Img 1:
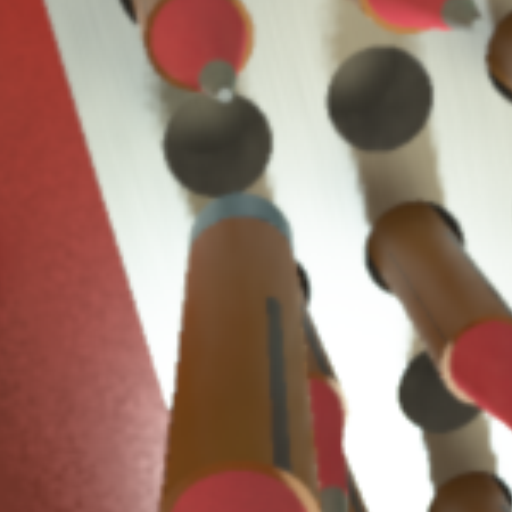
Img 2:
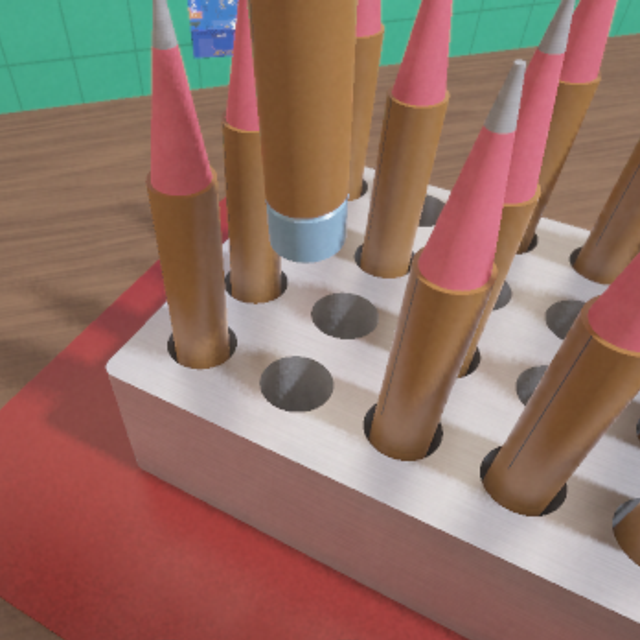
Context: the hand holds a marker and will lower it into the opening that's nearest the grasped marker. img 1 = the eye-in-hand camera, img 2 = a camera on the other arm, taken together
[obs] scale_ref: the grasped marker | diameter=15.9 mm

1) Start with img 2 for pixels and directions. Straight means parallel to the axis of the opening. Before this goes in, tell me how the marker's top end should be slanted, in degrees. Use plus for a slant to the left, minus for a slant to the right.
-4°

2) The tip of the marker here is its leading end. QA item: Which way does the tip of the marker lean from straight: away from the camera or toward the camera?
The tip leans 5° away from the camera.

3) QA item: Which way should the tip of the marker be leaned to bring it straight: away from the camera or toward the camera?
The tip should be leaned 5° toward the camera.

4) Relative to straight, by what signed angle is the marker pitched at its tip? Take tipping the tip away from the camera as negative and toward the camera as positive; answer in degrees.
-5°

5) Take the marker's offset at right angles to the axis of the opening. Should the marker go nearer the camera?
No

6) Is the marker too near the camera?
Yes

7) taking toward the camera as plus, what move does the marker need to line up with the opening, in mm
-2 mm
